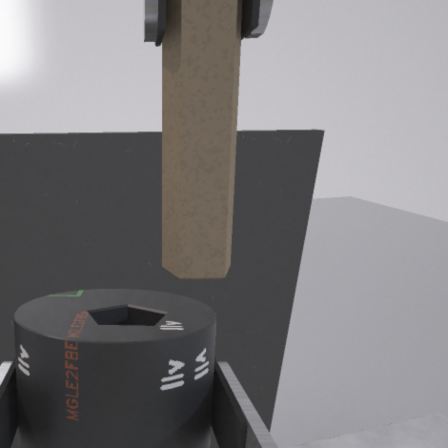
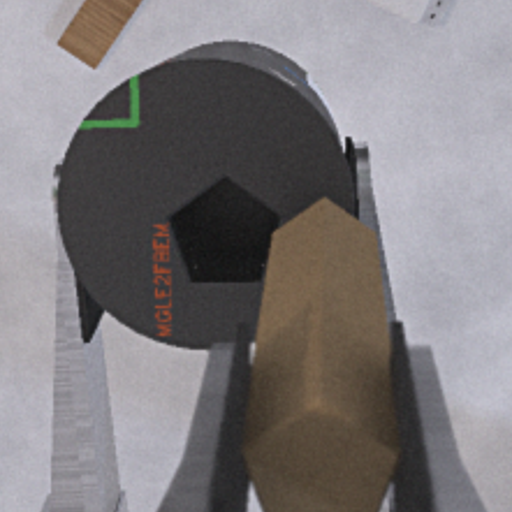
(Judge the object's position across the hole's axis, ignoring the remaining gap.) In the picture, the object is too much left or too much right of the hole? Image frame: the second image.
Too much right
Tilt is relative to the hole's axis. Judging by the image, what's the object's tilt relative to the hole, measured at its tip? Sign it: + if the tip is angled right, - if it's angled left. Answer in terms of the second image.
2°
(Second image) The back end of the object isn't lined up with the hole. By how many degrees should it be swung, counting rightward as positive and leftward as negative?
+2°
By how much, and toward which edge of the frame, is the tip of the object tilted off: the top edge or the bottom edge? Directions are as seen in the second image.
6° toward the top edge
